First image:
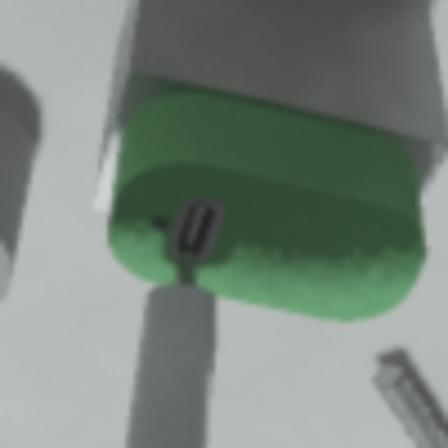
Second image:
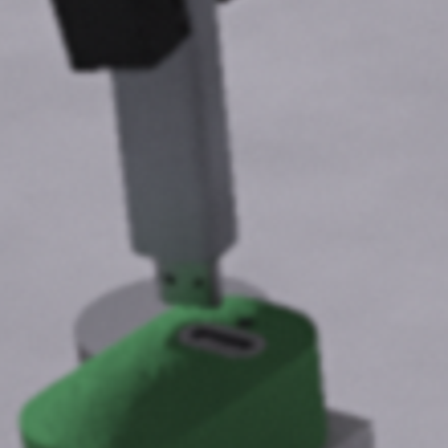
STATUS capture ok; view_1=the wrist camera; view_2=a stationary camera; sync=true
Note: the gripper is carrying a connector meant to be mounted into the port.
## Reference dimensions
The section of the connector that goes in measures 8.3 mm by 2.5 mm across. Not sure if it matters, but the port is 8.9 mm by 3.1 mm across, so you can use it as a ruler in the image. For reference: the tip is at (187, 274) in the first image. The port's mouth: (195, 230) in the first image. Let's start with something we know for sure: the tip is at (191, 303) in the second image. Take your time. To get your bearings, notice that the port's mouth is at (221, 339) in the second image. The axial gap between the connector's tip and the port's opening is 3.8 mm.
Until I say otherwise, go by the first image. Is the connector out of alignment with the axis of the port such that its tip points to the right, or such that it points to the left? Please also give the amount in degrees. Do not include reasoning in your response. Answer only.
2.2 deg right
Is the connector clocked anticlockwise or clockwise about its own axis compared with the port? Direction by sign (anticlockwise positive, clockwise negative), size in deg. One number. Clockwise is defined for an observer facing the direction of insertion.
14.2
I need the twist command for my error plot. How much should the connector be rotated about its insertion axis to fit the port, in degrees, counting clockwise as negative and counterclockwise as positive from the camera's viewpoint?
-14.2°
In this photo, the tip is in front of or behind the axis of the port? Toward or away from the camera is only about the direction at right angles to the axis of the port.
Behind
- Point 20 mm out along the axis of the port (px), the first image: (187, 354)
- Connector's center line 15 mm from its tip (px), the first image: (176, 368)
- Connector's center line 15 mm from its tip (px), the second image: (178, 181)
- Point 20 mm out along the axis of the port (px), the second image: (202, 180)
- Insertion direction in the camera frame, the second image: [0.07, 0.84, 0.54]
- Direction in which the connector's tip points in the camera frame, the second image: [0.05, 0.86, 0.51]
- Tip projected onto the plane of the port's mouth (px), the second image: (194, 332)
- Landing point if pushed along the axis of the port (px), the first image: (188, 252)
